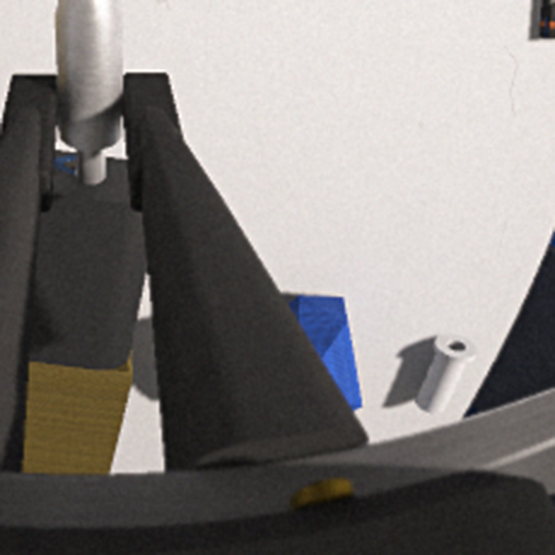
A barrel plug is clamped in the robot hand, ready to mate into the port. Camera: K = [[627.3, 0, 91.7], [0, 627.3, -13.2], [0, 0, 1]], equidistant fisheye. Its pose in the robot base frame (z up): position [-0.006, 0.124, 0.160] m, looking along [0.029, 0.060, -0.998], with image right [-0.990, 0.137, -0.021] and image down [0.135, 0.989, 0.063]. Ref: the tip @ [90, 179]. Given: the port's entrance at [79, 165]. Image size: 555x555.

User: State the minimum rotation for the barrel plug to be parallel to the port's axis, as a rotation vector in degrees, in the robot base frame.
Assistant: [16, -5, -8]
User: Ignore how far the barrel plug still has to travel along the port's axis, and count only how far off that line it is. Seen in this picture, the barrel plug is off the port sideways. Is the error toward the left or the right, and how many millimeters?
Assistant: Toward the right, 3 mm
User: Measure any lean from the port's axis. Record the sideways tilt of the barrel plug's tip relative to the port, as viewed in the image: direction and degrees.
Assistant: Right, 7°
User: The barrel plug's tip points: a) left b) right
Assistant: b
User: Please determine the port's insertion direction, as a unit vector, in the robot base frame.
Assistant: [0.27, 0.96, 0.00]
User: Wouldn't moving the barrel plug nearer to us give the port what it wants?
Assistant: No
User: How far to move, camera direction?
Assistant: 9 mm away from the camera.
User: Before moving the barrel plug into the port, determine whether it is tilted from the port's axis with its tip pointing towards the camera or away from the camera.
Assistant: away
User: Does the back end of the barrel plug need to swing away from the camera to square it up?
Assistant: Yes
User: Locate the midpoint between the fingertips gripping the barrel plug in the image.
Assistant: [90, 91]
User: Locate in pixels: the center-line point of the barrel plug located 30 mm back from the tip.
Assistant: [89, 41]
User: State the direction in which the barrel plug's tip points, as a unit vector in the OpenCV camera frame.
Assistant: [0.01, 0.94, 0.35]
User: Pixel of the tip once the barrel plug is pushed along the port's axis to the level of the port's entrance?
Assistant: [90, 182]
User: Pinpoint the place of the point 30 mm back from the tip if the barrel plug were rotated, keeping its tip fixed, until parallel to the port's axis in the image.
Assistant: [112, 29]
